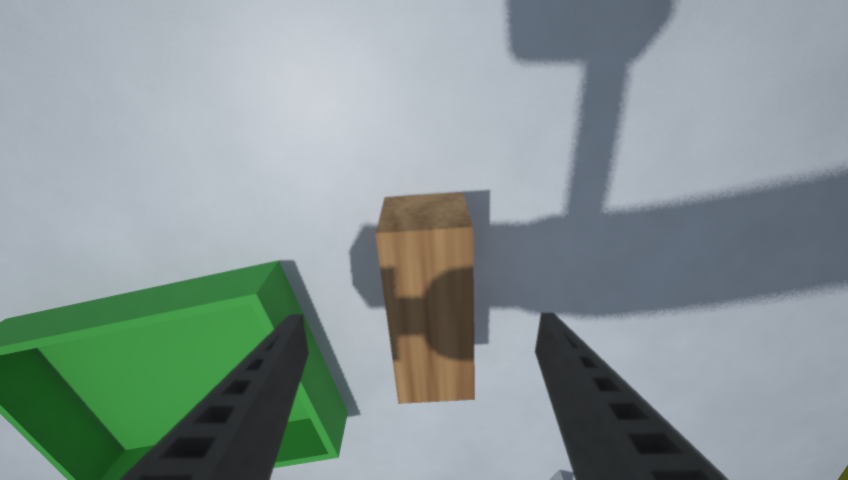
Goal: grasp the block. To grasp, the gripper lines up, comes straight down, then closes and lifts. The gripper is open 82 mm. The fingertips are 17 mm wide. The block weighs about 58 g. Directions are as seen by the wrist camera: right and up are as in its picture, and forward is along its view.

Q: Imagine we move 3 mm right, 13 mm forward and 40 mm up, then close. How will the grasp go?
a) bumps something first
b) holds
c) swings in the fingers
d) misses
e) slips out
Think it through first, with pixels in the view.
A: Open fingertips: (322, 222) and (533, 221)
Their height above the table: 17 mm
Way in: clear.
The fingers overlap it by 20 mm from their tips.
Width at the pads: 32 mm
Once gripped, the pads press on it head-on.
Weight: about 58 g
Center of mass: (430, 298), 36 mm horizontally from the middle of where it's gripped
The pads can hold that.
Answer: b
